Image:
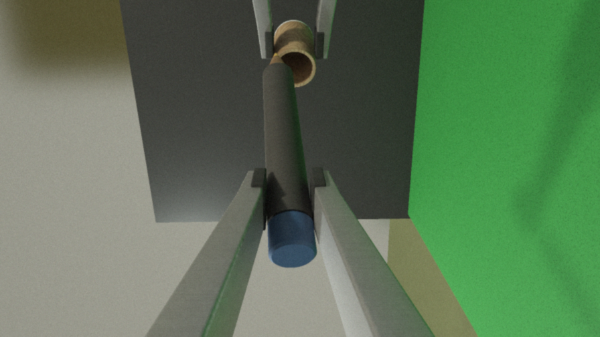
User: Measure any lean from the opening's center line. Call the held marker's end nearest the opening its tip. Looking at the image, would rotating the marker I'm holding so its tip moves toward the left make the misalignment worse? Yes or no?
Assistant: Yes
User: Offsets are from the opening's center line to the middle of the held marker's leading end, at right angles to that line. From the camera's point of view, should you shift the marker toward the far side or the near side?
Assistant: The far side
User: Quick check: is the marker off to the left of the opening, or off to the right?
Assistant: It's off to the left.
